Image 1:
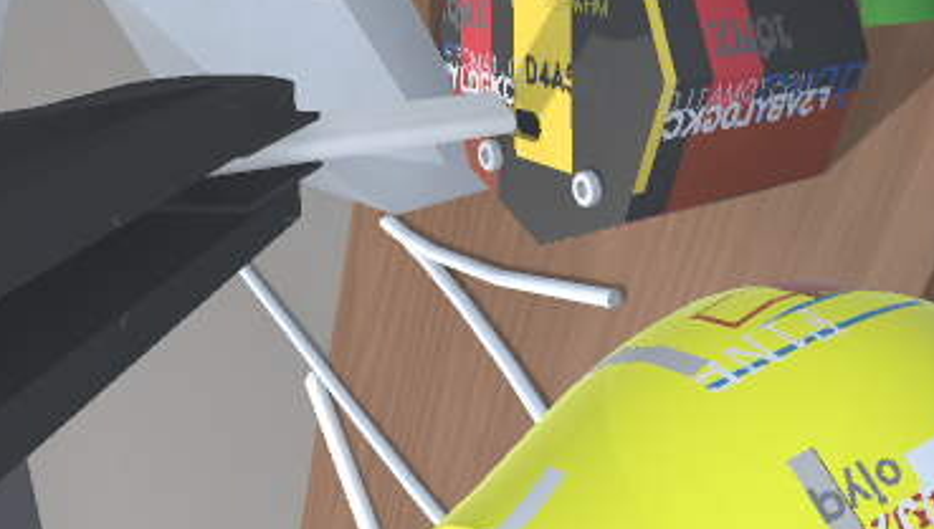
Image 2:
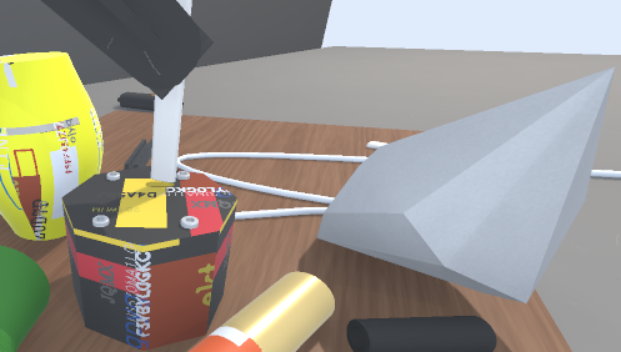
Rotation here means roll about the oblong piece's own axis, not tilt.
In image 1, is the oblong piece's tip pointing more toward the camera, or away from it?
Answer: Away
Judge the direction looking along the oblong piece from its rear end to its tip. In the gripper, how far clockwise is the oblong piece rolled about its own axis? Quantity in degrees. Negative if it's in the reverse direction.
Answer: 22
